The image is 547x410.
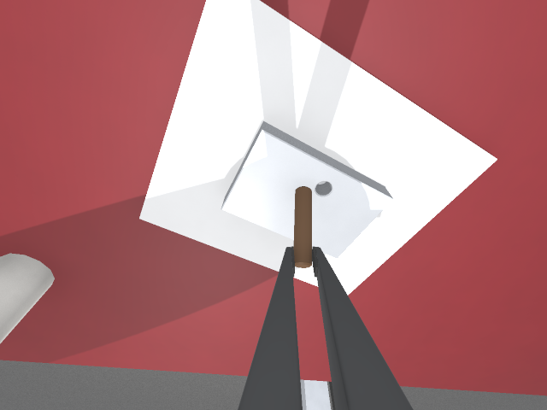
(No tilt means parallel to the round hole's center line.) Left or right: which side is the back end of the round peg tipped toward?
Left
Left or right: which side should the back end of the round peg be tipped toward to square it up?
Right
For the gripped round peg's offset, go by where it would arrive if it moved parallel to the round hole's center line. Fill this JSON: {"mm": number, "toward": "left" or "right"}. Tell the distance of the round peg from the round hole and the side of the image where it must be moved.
{"mm": 14, "toward": "right"}
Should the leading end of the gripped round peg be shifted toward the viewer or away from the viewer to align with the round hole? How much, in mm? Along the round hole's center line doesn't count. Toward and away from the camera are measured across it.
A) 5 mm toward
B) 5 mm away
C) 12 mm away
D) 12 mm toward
B
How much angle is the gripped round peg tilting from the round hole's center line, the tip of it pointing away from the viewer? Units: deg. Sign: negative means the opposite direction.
-29.0
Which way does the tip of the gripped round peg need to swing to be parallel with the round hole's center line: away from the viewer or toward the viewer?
Away
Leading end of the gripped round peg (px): (303, 189)
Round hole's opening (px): (323, 188)
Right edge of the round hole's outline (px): (332, 187)
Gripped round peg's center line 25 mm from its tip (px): (303, 222)
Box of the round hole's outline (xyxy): [315, 181, 332, 195]
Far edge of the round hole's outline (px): (325, 195)
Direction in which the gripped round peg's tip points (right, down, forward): [0.06, -0.90, 0.43]
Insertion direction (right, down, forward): [0.01, -0.56, 0.83]
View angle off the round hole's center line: 31.7°
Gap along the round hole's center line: 3 mm
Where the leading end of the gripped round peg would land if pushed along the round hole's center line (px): (303, 187)
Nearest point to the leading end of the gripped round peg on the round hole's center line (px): (324, 190)
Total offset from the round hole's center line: 15 mm
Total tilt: 30.7°
